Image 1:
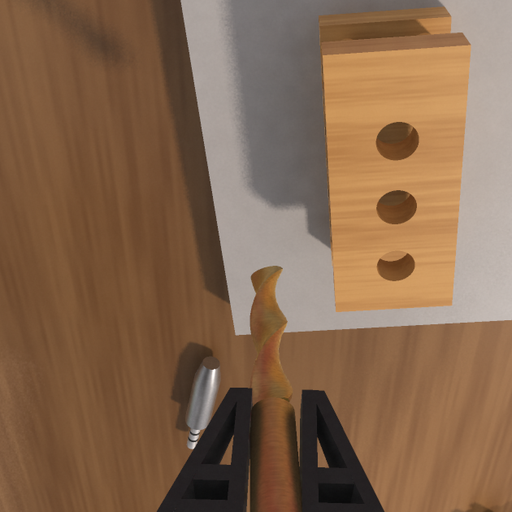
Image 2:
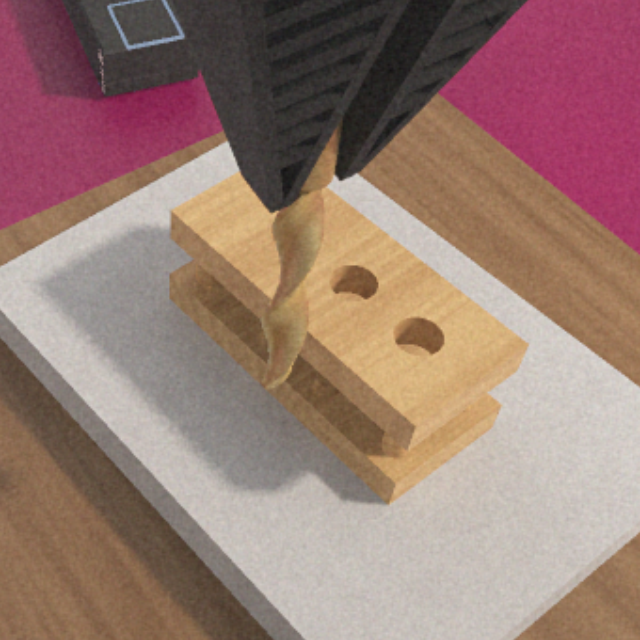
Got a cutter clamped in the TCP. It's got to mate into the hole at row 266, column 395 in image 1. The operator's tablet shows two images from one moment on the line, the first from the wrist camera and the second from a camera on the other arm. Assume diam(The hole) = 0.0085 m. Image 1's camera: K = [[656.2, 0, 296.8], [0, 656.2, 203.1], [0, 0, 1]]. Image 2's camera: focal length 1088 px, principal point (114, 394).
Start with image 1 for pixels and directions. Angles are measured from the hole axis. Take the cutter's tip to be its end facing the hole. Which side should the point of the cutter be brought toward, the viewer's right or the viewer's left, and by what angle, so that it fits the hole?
The viewer's right, 4°

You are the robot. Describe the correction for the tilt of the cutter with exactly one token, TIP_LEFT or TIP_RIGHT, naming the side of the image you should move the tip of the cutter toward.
TIP_RIGHT

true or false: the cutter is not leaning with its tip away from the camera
false

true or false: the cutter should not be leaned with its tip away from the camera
true

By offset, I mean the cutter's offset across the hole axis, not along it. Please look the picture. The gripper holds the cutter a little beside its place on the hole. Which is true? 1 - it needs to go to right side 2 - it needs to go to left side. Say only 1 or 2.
1

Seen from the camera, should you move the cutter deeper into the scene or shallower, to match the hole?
Deeper

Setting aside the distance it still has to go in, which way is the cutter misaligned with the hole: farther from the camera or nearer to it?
Nearer

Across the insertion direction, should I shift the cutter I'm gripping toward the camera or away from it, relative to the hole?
I should shift it away from the camera.
